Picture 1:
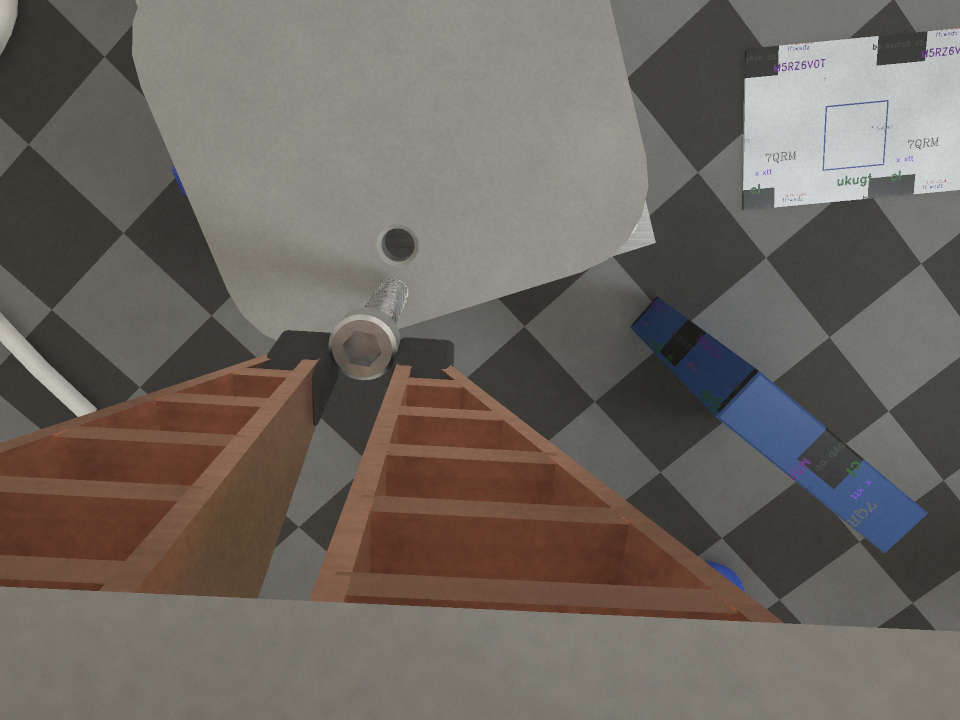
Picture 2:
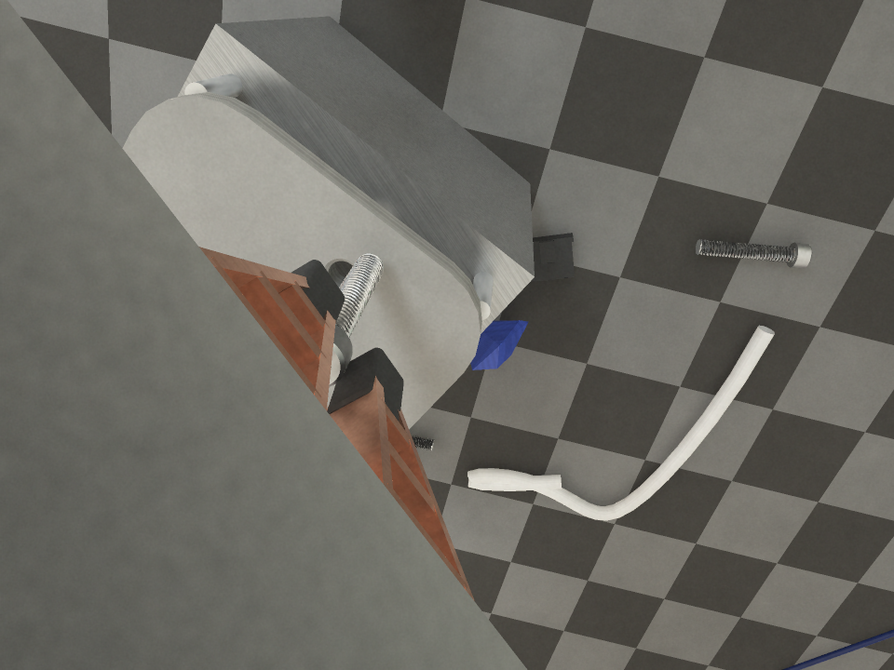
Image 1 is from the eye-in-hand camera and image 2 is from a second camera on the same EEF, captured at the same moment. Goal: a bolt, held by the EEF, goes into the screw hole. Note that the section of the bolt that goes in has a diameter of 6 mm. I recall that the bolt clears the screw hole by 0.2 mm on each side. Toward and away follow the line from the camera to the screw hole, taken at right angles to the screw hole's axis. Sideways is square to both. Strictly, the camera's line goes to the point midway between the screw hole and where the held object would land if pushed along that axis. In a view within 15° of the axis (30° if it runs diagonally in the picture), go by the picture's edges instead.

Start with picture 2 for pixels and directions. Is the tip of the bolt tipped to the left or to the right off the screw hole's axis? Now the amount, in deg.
0°
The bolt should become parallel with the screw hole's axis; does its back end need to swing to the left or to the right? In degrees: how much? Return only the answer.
0°
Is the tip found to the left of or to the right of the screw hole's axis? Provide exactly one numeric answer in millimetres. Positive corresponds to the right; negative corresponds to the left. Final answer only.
3.9
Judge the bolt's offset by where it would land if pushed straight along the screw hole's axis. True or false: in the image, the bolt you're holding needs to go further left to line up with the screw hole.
True
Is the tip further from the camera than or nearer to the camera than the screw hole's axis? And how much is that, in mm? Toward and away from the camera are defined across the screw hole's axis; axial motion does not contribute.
Nearer, 7.6 mm
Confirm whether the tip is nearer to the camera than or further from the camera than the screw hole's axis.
Nearer
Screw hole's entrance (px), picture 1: (397, 245)
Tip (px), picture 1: (393, 293)
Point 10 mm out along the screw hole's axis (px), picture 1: (391, 252)
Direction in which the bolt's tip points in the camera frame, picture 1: [-0.02, -0.28, 0.96]
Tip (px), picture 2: (370, 266)
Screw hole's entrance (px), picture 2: (341, 276)
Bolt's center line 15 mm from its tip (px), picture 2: (353, 295)
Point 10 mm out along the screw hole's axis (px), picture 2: (329, 295)
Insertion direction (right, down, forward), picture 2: [0.10, -0.46, 0.88]
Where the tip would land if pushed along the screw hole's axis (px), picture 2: (374, 258)
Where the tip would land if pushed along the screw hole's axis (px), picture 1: (395, 288)
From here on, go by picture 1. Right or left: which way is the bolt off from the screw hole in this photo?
It's off to the left.
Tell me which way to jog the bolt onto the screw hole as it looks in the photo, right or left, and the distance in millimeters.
Right, 0.6 millimeters
